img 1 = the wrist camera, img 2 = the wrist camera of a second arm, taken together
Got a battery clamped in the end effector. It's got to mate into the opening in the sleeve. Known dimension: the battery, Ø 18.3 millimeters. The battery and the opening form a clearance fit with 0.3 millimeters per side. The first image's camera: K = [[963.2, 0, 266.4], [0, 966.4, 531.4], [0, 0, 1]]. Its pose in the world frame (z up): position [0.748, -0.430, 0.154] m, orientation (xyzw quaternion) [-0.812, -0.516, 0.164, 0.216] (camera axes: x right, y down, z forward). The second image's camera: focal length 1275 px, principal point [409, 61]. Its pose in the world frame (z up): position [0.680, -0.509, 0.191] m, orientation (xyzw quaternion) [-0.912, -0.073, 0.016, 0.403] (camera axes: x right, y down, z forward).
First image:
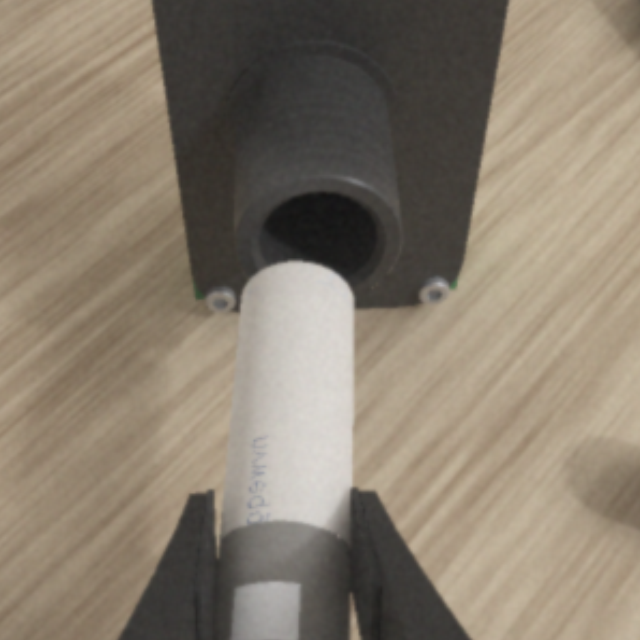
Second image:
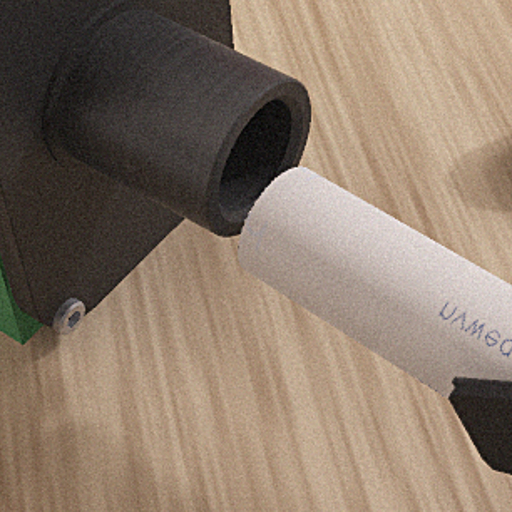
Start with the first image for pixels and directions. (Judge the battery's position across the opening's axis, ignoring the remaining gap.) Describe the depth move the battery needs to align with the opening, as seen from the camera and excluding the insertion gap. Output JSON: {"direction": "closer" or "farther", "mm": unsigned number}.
{"direction": "closer", "mm": 7}

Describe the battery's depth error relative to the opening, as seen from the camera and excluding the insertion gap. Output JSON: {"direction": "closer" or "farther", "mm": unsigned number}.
{"direction": "farther", "mm": 7}

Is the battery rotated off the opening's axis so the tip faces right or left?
Right
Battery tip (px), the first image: [297, 303]
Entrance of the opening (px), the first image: [318, 246]
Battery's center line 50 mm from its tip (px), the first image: [283, 572]
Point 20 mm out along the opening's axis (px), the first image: [323, 341]
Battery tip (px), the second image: [275, 218]
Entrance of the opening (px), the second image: [262, 159]
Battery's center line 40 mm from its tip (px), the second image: [491, 348]
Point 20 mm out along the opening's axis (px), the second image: [370, 214]
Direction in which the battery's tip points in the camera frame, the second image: [-0.81, -0.41, 0.42]
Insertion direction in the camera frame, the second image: [-0.85, -0.38, 0.38]
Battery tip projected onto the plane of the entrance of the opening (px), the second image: [250, 205]
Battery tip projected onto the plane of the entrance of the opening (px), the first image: [296, 282]

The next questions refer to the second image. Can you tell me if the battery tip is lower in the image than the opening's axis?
Yes

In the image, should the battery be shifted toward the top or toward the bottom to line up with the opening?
Toward the top
